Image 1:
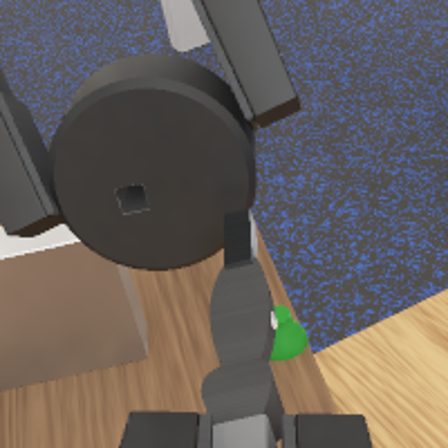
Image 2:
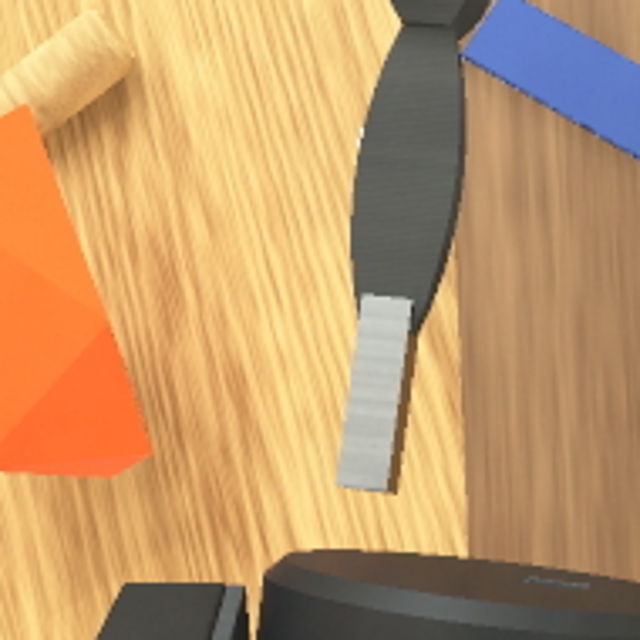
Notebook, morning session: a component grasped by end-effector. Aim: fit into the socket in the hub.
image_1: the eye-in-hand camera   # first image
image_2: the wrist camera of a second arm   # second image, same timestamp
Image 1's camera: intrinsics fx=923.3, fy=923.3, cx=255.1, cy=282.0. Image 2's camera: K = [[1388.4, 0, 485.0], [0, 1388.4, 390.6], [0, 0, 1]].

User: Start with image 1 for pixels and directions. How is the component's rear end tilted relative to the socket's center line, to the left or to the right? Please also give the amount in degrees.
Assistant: 1° right
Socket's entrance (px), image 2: (553, 583)
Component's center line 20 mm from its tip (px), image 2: (394, 287)
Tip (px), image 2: (366, 490)
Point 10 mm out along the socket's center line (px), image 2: (566, 471)
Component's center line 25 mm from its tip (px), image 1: (242, 294)

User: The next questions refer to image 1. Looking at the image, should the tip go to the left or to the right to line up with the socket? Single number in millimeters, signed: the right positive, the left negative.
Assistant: -21
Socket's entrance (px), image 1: (132, 199)
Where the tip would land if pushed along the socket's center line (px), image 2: (359, 550)

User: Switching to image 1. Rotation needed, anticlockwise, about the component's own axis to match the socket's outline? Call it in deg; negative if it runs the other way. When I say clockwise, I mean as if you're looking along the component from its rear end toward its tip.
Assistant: -3
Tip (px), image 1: (240, 221)
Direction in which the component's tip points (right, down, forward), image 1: [-0.02, -0.55, 0.84]
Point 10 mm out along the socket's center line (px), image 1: (126, 221)
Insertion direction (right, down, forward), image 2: [-0.11, 0.99, -0.04]
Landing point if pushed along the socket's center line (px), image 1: (240, 208)

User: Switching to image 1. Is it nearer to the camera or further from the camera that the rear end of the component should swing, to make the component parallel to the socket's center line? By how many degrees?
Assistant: 3° nearer

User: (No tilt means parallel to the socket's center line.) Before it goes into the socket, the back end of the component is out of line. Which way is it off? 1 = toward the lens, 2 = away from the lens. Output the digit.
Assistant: 2
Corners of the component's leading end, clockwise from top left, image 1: (224, 213), (249, 206), (256, 229), (231, 235)

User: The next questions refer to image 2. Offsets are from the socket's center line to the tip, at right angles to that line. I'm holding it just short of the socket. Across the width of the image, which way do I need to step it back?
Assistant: To the right.

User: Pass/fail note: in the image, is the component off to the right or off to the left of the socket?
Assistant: Off to the left

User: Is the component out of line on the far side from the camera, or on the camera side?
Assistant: On the far side from the camera, 11 mm.

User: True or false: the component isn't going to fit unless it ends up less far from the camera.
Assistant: True
